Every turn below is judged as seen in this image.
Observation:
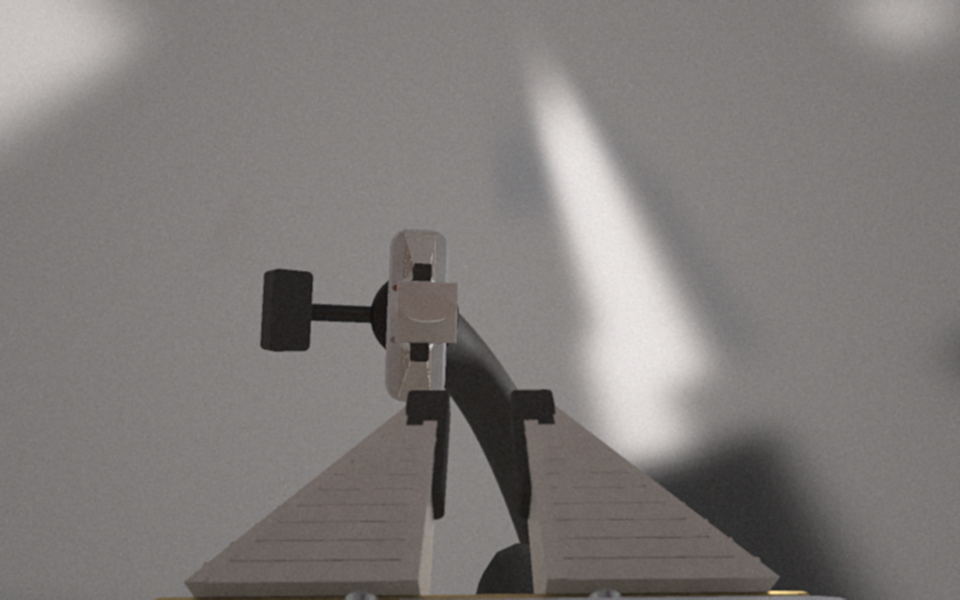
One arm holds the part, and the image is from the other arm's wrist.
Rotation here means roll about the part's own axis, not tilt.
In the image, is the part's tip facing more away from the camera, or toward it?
Toward
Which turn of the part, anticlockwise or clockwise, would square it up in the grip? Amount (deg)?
0.0 degrees
